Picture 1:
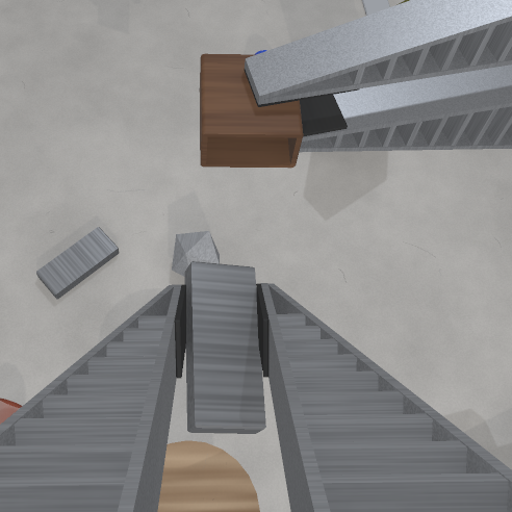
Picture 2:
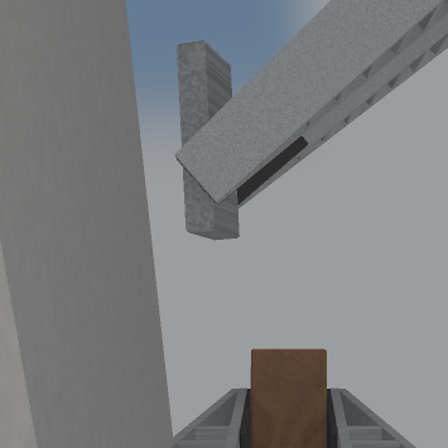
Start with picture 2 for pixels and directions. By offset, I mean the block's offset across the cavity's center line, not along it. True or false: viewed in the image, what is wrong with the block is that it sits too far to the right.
False

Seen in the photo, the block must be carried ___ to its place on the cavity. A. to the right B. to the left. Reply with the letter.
A

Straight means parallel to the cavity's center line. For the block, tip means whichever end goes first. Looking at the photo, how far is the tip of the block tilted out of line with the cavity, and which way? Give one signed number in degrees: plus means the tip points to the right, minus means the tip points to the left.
3°

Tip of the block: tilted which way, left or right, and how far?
3° to the right

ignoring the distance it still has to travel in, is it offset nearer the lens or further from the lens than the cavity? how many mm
further from the lens, 8.6 mm

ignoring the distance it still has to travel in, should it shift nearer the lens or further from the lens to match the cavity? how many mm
nearer the lens, 8.6 mm
